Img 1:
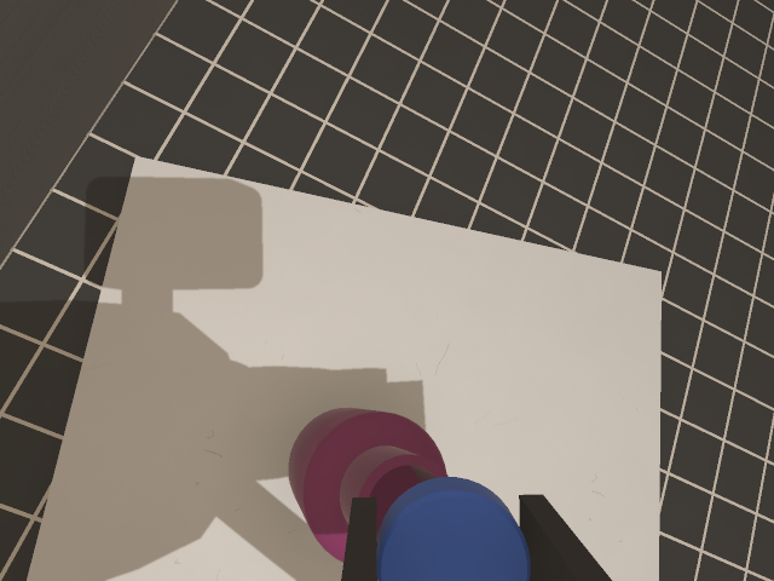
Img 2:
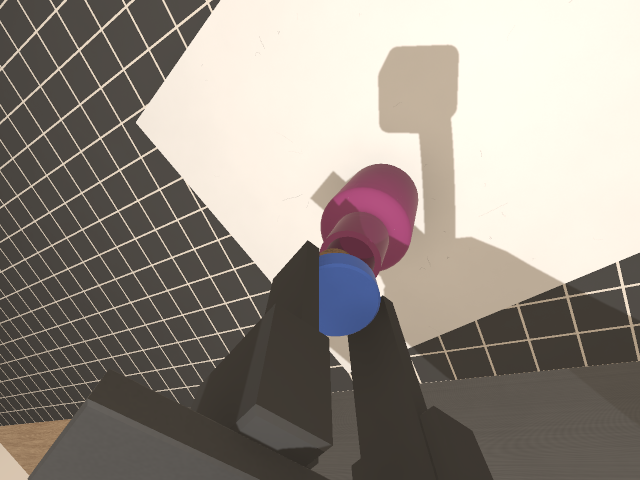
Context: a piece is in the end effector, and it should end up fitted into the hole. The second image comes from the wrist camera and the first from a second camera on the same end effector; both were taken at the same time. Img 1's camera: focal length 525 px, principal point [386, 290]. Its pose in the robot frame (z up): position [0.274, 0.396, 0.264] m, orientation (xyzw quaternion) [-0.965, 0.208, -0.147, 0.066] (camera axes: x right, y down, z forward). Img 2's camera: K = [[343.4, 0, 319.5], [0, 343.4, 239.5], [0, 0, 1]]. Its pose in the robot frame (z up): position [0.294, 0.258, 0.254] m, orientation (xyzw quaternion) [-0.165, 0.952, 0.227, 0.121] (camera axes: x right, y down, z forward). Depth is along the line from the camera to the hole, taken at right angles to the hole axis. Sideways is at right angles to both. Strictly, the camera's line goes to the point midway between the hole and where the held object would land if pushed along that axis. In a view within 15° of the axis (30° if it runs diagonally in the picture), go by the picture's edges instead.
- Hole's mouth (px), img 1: [408, 509]

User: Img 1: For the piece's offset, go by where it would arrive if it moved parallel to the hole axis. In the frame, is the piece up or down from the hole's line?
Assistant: It's up from the line in the frame.
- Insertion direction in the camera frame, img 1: [-0.26, 0.19, 0.95]
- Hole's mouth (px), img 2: [349, 260]
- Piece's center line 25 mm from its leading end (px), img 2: [336, 298]

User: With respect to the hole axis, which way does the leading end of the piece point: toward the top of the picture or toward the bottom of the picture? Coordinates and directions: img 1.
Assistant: Up

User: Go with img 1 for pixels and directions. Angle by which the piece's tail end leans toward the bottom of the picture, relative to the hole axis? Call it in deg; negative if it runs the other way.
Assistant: 11
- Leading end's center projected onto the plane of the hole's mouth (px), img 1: [423, 505]
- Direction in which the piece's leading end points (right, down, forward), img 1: [-0.01, 0.00, 1.00]
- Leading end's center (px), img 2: [333, 267]
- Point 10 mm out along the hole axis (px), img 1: [418, 517]

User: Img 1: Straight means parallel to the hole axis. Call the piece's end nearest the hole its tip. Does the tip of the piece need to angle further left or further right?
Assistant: Further left

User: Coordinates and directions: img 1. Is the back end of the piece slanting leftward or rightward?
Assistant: It slants leftward.
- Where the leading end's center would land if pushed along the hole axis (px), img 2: [341, 254]
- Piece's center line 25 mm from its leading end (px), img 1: [452, 561]
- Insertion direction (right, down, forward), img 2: [0.31, -0.39, 0.87]
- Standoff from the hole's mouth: 13.9 mm
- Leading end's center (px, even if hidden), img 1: [439, 515]

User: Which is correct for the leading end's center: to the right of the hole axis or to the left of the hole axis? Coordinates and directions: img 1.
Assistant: Right

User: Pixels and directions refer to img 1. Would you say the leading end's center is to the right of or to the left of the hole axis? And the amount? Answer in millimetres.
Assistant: Right, 4.9 mm

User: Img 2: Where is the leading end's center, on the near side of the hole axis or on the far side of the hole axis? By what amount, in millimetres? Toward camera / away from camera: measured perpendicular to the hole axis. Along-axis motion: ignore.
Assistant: Near side, 0.6 mm
